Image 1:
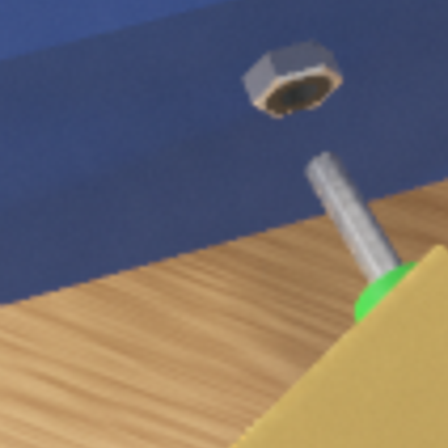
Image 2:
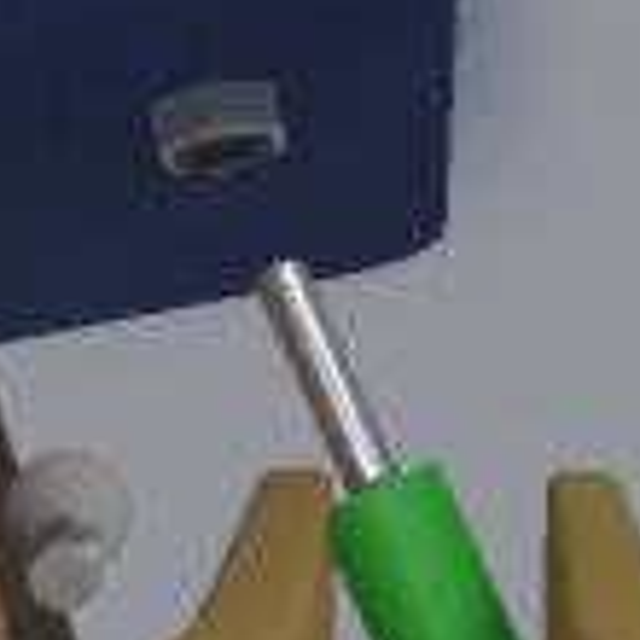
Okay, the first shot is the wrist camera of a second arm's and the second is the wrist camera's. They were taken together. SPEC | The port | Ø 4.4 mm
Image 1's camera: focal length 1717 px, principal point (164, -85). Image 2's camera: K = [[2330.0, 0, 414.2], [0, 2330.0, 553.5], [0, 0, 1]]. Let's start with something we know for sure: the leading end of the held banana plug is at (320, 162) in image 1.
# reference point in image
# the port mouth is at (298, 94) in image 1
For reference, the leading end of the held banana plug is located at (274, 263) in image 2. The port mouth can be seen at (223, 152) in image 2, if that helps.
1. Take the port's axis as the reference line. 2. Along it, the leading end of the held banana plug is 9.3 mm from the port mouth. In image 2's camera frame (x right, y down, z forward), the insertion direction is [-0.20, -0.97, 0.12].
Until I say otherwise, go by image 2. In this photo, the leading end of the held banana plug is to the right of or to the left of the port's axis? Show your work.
Tip at (274, 263), port at (223, 152)
Gap along the axis ≈ 9.3 mm
Pushed straight in, it lands at (250, 143)
Its miss has a component of 28.4 px to the right
Scale that way ≈ 13.59 px/mm
Offset = 28.4 / 13.59 = 2.1 mm
Answer: right
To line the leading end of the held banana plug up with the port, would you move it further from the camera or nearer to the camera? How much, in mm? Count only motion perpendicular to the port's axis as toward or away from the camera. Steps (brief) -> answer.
Image 2: tip at (274, 263), port at (223, 152)
Image 1: tip at (320, 162), port at (298, 94)
Let g be the gap along the axis, d the offset away from image 2's camera, and s the offset to the right in image 2
s ≈ 2.1 mm
In image 2 it looks 8.6 mm out along the axis: 0.95 g + 0.3 d = 8.6
In image 1 it looks -0.4 mm across the axis (right is positive): 0.97 d + 0.24 s = -0.4
Solving: g = 9.3 mm, d = -0.9 mm
Answer: further, 0.9 mm
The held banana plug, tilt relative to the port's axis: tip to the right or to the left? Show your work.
Tip at (274, 263)
20 mm back along its center line: (387, 513)
If it were straight, that would be at (327, 530)
The difference has a component of 62.6 px to the right
At about 13.81 px/mm, that's 62.6 / 13.81 = 4.5 mm
Its back end leans asin(4.5 / 20) = 13° that way, so its tip points to the left
Answer: left
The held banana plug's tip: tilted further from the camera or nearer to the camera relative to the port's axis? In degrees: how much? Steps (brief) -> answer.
If it were straight, the held banana plug would be seen about 76° from end-on
It's seen about 81° from end-on
Its back end leans 81 - 76 = 5° further from the camera, so its tip points nearer to the camera
Answer: nearer, 5 deg
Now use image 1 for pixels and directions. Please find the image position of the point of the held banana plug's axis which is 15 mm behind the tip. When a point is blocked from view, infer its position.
(385, 271)
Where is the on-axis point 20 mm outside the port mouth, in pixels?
(361, 259)
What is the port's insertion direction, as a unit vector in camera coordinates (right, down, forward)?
[-0.29, -0.80, 0.52]
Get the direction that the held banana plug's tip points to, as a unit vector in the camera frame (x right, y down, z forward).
[-0.37, -0.63, 0.68]
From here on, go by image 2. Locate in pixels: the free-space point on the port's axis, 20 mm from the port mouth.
(275, 413)
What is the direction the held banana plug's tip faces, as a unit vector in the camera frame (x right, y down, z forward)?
[-0.41, -0.91, 0.02]
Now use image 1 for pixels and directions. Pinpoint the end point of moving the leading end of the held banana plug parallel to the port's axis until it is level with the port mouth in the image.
(292, 87)
